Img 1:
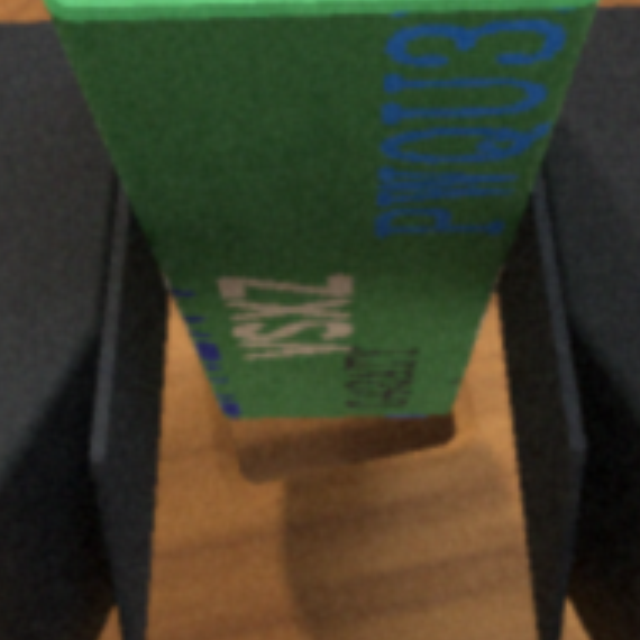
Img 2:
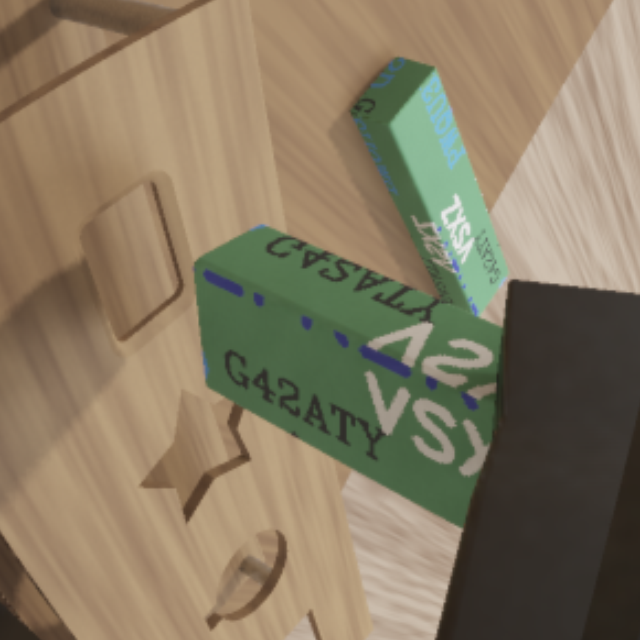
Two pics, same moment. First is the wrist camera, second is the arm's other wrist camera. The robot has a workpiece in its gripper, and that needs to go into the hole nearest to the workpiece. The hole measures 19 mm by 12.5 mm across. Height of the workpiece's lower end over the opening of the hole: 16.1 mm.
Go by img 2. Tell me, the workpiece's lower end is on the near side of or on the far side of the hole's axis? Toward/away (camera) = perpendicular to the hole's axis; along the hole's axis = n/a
Far side

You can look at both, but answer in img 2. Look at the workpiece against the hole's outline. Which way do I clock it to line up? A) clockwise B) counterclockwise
B

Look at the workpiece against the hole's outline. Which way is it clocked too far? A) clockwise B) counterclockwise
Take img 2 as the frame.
A

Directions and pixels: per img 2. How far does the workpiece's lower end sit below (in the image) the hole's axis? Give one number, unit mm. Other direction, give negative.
-1

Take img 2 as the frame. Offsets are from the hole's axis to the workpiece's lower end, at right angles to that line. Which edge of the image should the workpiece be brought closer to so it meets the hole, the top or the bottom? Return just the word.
bottom

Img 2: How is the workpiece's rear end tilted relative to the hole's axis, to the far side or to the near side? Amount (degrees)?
0°

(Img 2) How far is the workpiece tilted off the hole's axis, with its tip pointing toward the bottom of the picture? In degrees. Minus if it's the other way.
0
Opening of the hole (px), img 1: [336, 391]
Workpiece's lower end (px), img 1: [335, 343]
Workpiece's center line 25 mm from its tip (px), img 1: [332, 267]
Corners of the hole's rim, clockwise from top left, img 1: [214, 343], [428, 299], [461, 440], [242, 486]
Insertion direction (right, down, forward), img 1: [0.03, 0.30, 0.95]
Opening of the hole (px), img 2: [140, 266]
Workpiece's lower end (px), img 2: [233, 306]
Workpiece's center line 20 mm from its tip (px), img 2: [364, 371]
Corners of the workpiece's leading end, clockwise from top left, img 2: [190, 259], [264, 220], [270, 346], [204, 390]
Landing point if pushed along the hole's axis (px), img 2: [146, 262]
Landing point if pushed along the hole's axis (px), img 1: [336, 379]
